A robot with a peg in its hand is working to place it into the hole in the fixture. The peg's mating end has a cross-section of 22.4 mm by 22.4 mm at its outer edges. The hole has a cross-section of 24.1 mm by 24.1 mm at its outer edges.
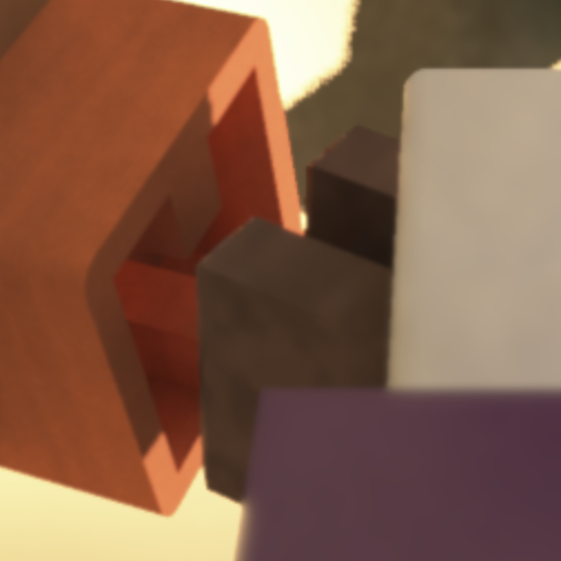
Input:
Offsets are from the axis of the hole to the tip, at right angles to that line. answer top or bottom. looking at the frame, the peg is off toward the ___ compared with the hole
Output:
bottom
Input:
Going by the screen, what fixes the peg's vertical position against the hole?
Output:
Bring it higher
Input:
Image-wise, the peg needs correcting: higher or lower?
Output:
Higher
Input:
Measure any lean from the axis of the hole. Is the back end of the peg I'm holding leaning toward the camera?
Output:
Yes.
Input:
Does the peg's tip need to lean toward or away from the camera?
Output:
It needs to lean toward the camera.
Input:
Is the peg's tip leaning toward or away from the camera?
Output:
It's leaning away from the camera.
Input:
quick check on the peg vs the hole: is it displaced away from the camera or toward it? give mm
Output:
toward the camera, 0.7 mm
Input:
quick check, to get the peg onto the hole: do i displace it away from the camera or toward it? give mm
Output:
away from the camera, 0.7 mm
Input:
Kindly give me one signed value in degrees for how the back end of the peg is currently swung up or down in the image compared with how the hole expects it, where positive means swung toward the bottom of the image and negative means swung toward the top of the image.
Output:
+7.3°
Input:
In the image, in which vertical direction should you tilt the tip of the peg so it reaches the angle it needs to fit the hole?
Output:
Down
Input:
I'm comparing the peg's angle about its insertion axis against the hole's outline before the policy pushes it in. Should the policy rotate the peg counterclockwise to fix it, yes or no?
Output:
Yes.
